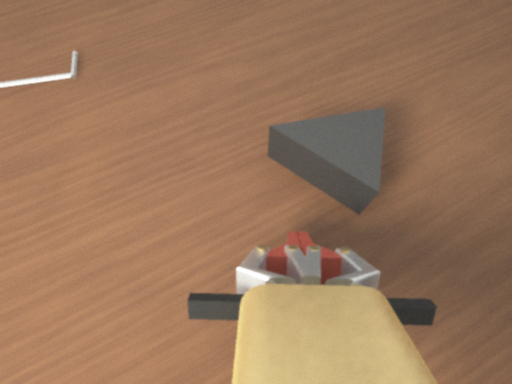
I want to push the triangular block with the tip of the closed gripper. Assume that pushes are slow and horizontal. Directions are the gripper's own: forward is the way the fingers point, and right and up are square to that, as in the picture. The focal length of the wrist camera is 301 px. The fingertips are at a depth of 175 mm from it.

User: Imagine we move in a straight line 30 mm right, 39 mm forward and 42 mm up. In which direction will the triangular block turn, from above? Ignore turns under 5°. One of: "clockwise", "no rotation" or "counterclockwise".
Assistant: counterclockwise

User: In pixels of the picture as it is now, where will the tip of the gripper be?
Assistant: (339, 164)

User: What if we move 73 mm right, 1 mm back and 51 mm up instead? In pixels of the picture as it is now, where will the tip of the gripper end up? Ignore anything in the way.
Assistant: (444, 165)

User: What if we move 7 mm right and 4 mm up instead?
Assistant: (309, 242)

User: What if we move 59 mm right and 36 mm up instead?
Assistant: (409, 192)

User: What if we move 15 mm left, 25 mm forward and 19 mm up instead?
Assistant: (270, 202)
